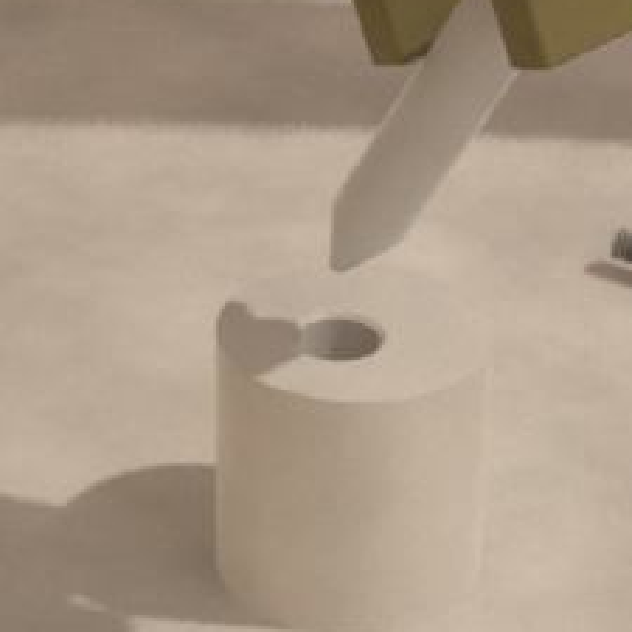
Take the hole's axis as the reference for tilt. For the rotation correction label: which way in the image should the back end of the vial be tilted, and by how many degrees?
Left, 24.5°
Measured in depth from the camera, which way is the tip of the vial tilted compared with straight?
Away from the camera
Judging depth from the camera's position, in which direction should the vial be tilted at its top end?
Away from the camera's position
